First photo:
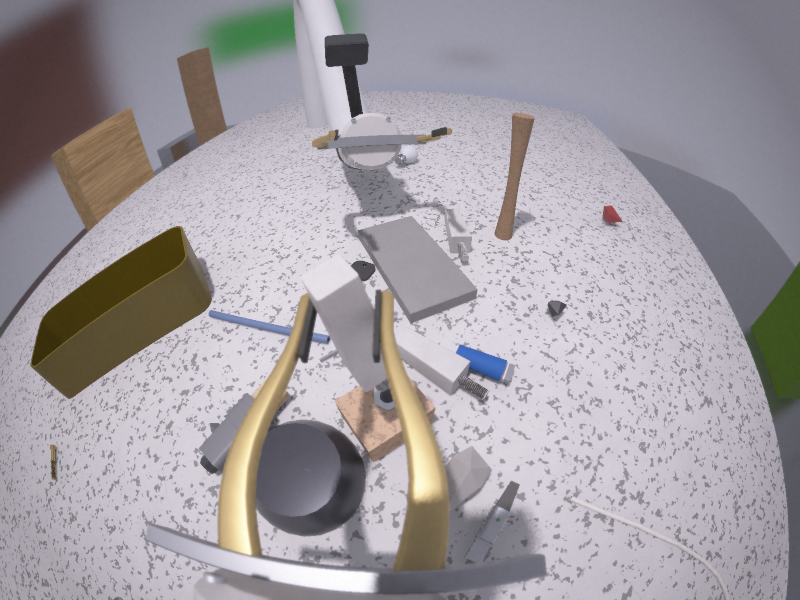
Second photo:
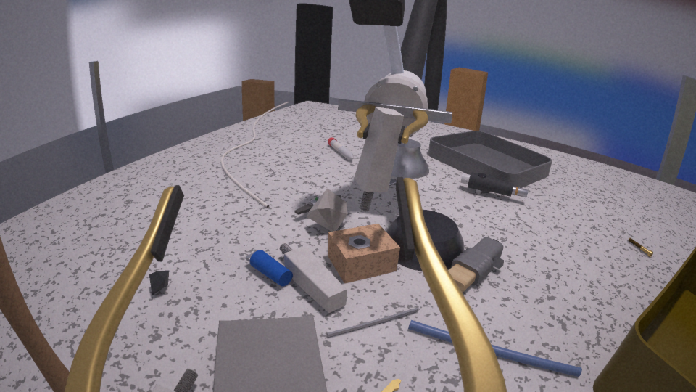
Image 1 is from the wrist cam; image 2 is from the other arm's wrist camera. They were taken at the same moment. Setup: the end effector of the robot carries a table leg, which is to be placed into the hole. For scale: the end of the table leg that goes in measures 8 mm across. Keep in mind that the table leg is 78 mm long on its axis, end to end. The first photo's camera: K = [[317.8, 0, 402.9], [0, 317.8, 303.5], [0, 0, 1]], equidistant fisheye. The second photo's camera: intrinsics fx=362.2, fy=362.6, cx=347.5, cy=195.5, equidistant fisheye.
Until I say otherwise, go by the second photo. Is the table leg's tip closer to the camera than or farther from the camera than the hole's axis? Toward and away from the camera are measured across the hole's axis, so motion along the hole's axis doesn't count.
Farther
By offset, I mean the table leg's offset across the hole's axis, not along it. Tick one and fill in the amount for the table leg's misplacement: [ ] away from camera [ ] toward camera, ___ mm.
Away from camera, 6.5 mm
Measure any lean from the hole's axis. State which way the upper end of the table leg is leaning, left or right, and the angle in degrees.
Right, 9 degrees
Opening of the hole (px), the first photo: [387, 395]
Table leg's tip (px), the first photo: [382, 384]
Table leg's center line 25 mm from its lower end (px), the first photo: [369, 360]
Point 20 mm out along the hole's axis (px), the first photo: [385, 379]
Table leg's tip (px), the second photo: [364, 208]
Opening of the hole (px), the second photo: [359, 241]
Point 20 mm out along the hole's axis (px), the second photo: [361, 219]
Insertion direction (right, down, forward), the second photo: [-0.05, 0.89, 0.45]
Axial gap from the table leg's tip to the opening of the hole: 25.8 mm
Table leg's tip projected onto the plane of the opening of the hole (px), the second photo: [362, 237]
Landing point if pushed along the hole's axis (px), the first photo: [386, 405]
